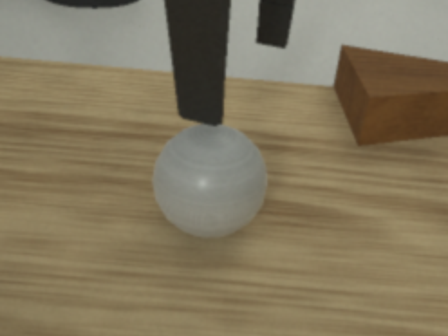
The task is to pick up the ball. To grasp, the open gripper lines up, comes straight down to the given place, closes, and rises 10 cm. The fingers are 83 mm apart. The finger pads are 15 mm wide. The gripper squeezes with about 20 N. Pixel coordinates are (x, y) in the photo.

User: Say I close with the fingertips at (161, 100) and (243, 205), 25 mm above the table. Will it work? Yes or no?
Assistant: Yes
